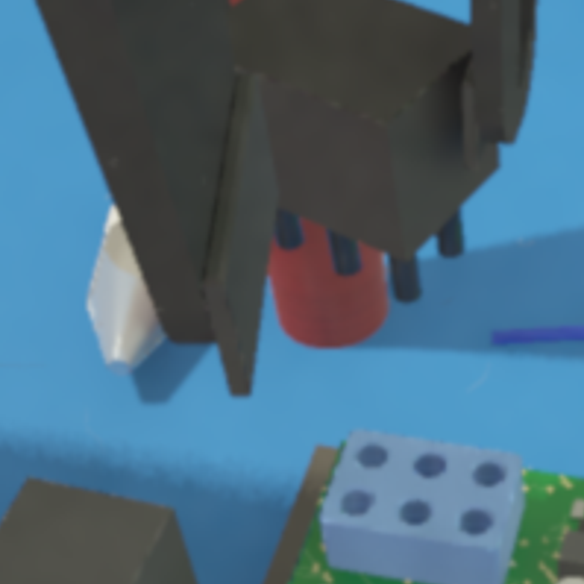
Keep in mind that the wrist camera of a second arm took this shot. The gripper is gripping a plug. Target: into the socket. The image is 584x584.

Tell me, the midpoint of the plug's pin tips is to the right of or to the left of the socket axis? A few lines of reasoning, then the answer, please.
Leading end at [370, 244], socket at [422, 486]
Gap along the axis ≈ 65.7 mm
Pushed straight in, it lands at [399, 490]
Its miss has a component of 22.9 px to the left
Scale that way ≈ 5.07 px/mm
Offset = 22.9 / 5.07 = 4.5 mm
Answer: Left
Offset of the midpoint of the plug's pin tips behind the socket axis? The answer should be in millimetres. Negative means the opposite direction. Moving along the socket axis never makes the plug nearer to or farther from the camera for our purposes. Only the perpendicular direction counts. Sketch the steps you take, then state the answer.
Leading end at [370, 244], socket at [422, 486]
Gap along the axis ≈ 65.7 mm
Pushed straight in, it lands at [399, 490]
Its miss has a component of 1.8 px toward the viewer
Scale that way ≈ 3.98 px/mm
Offset = 1.8 / 3.98 = 0.5 mm
Answer: -0.5
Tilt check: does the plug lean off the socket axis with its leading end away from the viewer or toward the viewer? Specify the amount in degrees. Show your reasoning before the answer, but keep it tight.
If it were straight, the plug would be seen about 48° from end-on
It's seen about 48° from end-on
Its top leans 48 - 48 = 0°
Answer: 0°
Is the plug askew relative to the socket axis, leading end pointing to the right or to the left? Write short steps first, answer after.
Leading end at [370, 244]
30 mm back along its center line: [344, 94]
If it were straight, that would be at [352, 95]
The difference has a component of 7.2 px to the left
At about 6.77 px/mm, that's 7.2 / 6.77 = 1.1 mm
Its top leans asin(1.1 / 30) = 2° that way, so its leading end points to the right
Answer: Right
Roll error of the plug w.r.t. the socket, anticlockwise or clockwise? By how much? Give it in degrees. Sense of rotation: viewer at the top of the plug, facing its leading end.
22° clockwise
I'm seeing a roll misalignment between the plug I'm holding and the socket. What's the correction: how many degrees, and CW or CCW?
22° CCW
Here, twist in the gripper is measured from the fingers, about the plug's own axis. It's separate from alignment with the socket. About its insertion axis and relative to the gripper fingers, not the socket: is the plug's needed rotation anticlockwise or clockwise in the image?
anticlockwise
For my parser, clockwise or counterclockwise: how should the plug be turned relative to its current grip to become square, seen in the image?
counterclockwise
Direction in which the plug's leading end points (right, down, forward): [0.05, 0.65, 0.76]
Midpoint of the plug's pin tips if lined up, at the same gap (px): [397, 240]
